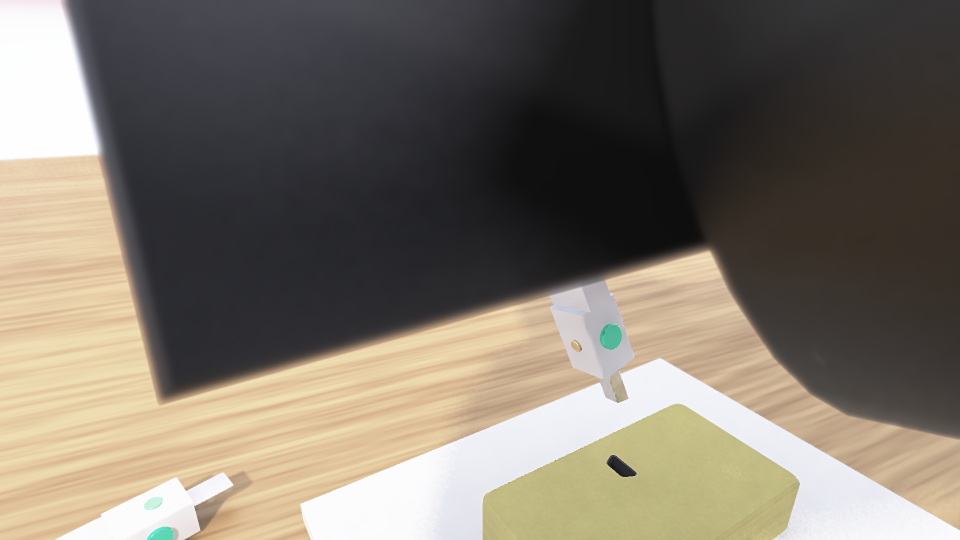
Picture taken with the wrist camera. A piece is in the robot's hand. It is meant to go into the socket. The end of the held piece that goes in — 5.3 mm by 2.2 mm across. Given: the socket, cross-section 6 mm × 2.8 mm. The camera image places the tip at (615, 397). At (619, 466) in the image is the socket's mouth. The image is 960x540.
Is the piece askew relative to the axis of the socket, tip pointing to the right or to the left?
right

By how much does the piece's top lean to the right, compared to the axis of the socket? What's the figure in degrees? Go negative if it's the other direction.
-22

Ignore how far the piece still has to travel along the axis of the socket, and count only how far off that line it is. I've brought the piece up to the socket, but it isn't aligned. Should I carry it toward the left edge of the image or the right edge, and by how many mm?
The right edge, 2.4 mm

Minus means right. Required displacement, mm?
-2.4 mm

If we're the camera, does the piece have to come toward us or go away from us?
toward us
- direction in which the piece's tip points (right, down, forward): [0.37, 0.88, 0.29]
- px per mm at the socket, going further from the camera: 3.6
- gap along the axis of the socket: 12.6 mm
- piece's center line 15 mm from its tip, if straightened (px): (624, 328)
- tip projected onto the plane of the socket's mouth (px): (609, 449)
